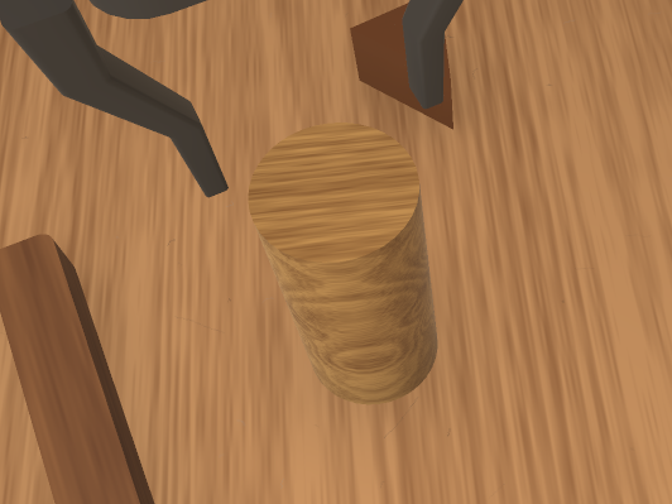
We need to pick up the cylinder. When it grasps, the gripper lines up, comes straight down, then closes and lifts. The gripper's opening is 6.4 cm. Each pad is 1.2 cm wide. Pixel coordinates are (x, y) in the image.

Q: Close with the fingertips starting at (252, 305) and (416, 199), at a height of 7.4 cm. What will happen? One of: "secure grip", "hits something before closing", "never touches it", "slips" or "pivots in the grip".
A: secure grip
